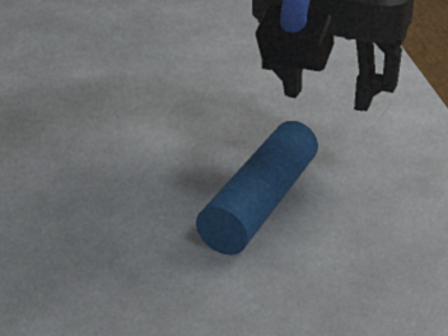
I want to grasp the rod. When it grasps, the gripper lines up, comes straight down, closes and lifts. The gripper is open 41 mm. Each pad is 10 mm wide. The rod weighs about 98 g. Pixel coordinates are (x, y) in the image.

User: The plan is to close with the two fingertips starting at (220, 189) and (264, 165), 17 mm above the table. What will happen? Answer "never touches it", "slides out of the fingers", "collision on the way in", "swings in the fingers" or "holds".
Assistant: collision on the way in
